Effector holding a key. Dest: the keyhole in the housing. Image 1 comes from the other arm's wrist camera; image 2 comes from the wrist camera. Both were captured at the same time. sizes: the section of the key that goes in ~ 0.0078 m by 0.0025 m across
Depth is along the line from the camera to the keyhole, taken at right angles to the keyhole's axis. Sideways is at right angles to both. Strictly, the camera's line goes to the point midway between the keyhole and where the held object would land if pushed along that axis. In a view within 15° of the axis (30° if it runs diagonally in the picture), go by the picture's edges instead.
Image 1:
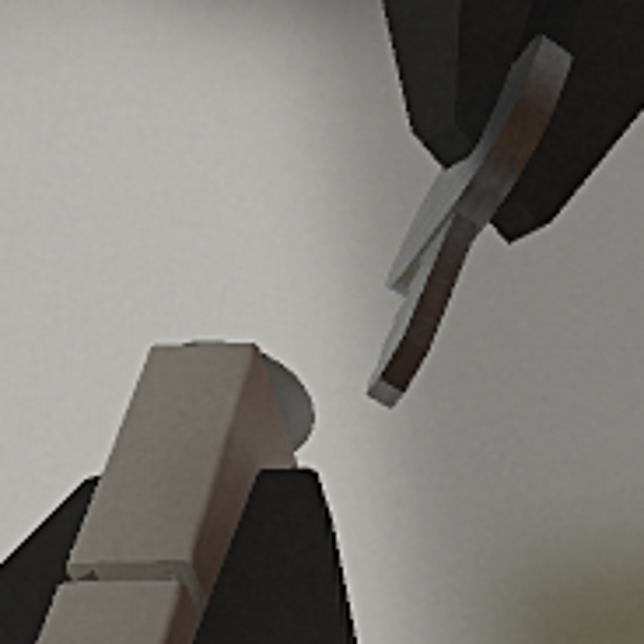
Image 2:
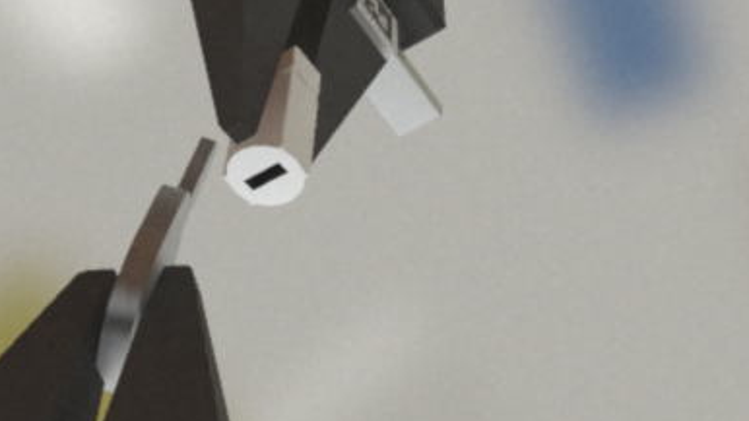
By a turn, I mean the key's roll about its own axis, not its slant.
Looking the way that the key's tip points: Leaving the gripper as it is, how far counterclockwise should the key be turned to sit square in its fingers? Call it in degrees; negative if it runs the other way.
+24

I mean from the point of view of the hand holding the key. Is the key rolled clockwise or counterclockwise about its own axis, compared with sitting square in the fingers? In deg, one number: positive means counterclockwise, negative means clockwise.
-24

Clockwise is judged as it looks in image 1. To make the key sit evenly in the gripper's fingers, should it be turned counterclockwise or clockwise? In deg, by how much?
Clockwise, 24°
